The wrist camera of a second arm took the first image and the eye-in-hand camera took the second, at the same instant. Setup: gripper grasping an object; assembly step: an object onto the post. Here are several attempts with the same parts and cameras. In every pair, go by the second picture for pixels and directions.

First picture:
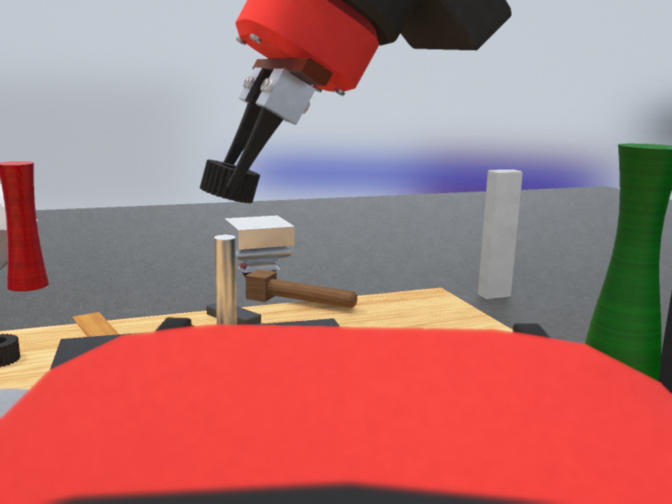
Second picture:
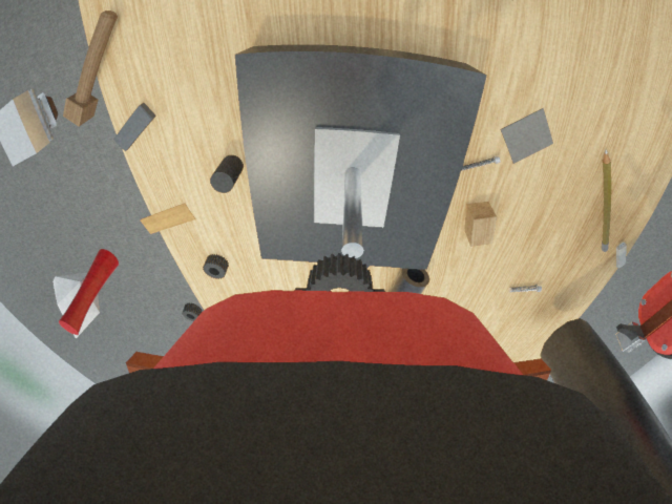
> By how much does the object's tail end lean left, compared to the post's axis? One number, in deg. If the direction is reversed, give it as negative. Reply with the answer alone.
-1
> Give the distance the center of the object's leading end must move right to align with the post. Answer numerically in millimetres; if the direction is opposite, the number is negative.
4.8
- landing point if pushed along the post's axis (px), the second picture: (341, 247)

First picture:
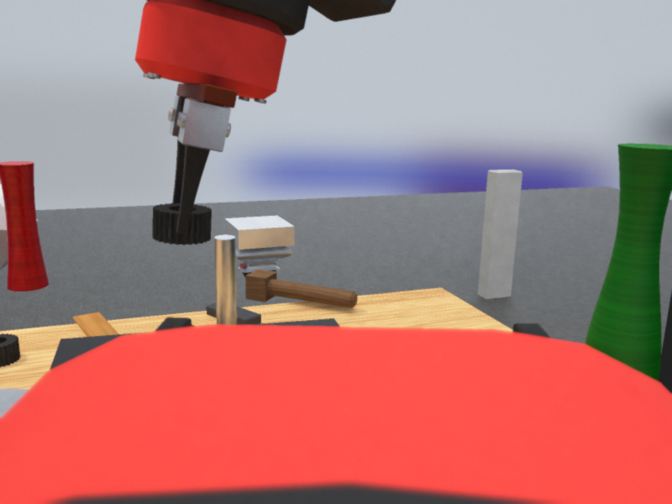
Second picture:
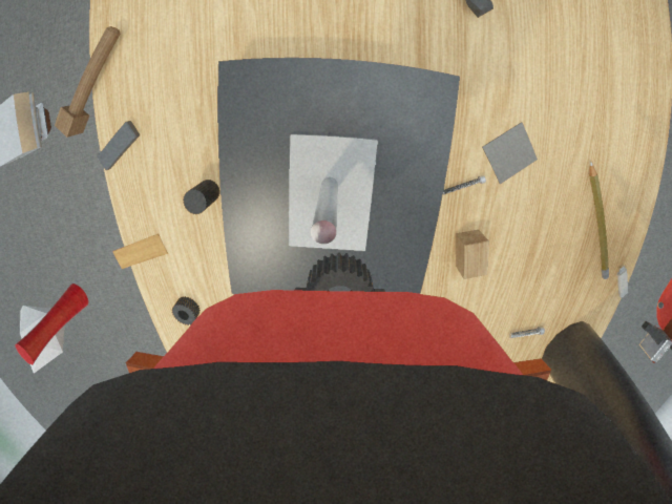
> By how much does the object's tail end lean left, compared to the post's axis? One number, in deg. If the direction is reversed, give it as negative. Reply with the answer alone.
-1
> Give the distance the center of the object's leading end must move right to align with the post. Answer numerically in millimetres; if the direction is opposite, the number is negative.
-6.9
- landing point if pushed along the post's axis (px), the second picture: (339, 278)
